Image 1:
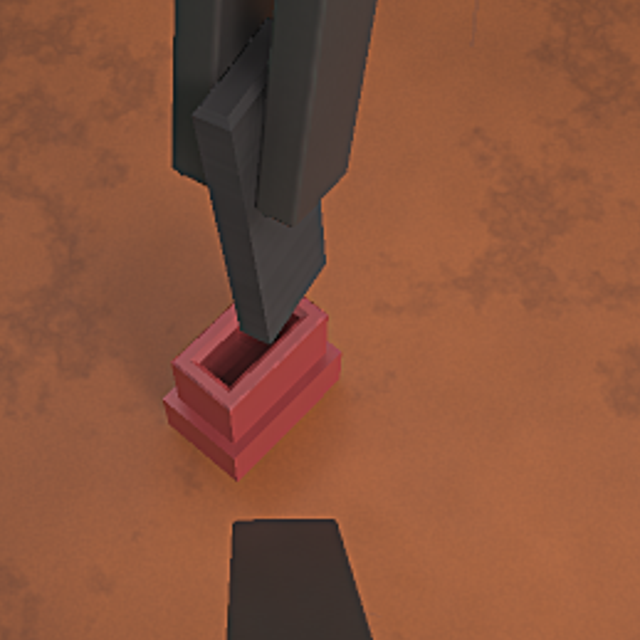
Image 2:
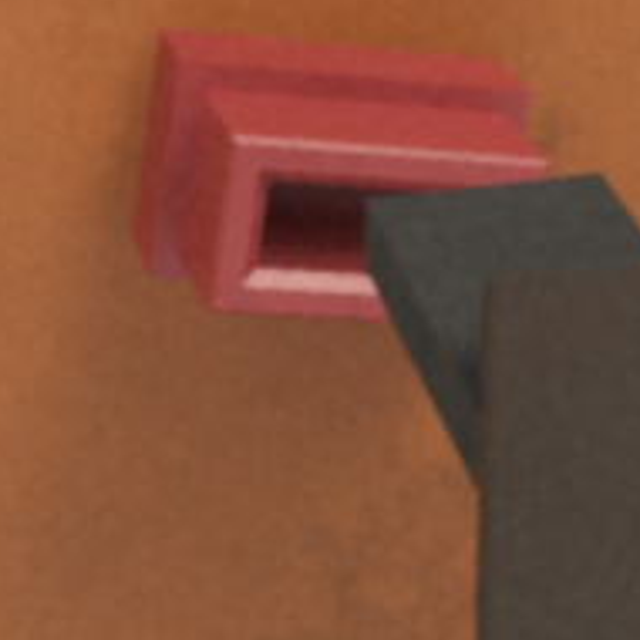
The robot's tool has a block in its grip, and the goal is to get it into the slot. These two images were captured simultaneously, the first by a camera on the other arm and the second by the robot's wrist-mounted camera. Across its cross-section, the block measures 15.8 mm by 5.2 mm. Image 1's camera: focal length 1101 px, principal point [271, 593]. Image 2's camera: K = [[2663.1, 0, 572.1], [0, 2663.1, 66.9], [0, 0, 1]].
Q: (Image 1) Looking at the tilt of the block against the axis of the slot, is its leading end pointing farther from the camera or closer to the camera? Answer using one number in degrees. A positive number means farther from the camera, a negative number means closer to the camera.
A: -4.0
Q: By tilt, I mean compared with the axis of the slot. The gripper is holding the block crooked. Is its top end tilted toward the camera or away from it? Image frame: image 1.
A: away
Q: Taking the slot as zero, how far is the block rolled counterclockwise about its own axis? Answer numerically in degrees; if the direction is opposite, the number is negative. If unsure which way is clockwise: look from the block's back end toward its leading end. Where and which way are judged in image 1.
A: 11.3
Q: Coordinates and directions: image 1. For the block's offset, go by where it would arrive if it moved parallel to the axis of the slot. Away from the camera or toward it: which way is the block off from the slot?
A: toward
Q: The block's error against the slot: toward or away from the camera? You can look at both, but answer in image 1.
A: Toward
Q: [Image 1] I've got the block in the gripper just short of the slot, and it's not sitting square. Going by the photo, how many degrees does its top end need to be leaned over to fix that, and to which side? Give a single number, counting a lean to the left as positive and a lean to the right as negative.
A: -4.7°
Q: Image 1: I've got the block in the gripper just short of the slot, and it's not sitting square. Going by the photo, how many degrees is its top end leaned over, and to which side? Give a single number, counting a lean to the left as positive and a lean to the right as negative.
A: 4.7°
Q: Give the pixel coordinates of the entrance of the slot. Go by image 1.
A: [249, 337]
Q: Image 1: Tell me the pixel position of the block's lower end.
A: [284, 300]
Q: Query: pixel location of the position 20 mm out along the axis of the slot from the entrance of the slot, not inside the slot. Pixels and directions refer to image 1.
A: [245, 267]
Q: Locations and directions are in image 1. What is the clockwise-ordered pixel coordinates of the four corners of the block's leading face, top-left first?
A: [298, 260], [318, 269], [269, 341], [248, 332]
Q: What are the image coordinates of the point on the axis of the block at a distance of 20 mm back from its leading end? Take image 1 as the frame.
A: [269, 207]
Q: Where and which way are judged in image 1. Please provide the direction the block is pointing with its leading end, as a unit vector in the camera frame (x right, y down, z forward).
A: [0.10, 0.35, 0.93]
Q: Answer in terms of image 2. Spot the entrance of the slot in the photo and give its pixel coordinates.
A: [381, 236]
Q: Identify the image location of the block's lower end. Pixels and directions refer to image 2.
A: [480, 216]
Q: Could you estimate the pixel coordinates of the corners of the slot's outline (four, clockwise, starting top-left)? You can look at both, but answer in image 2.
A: [271, 184], [502, 201], [487, 287], [258, 273]
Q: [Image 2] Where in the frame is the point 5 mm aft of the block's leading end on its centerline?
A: [500, 248]
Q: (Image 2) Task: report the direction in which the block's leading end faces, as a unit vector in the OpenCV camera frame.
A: [-0.28, -0.36, 0.89]
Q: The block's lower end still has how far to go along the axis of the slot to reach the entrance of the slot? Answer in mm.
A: 20.8 mm
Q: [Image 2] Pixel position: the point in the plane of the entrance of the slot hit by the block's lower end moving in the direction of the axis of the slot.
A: [406, 128]
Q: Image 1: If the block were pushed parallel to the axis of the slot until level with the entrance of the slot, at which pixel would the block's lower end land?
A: [285, 369]
